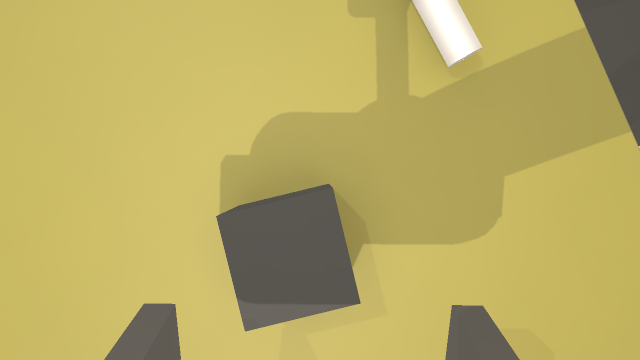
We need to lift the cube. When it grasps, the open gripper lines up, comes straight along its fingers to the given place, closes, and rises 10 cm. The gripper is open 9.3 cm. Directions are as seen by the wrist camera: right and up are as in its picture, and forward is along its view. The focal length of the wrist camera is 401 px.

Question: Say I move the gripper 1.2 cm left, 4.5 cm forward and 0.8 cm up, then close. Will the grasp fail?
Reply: Yes

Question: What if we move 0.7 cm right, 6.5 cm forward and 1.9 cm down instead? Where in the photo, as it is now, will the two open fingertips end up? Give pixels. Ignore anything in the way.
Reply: [237, 318] and [419, 318]

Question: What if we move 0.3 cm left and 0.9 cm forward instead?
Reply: [181, 319] and [431, 320]

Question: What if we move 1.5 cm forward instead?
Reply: [194, 313] and [434, 314]

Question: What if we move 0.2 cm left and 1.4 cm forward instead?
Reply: [188, 314] and [430, 315]

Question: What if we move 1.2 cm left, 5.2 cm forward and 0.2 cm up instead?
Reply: [192, 283] and [386, 284]
